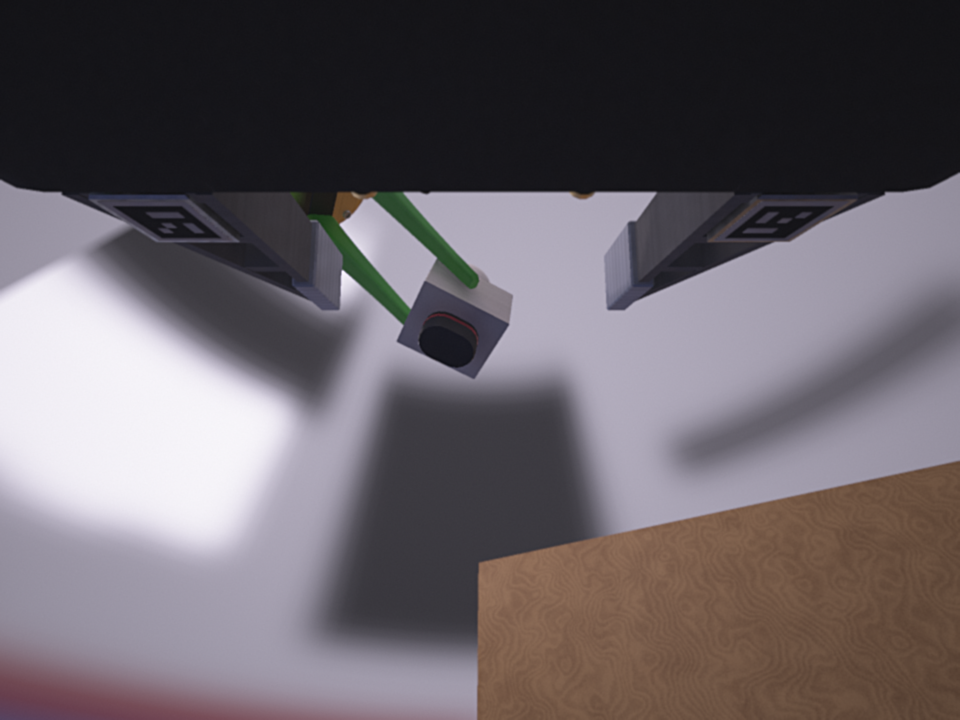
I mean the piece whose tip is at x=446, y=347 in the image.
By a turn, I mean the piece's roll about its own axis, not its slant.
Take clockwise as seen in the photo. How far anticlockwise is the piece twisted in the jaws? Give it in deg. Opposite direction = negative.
-3
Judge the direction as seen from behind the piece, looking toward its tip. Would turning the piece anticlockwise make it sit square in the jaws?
No
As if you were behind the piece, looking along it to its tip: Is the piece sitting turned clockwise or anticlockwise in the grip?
Anticlockwise
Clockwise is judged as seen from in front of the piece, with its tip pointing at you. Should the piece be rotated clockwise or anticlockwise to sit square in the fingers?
Anticlockwise
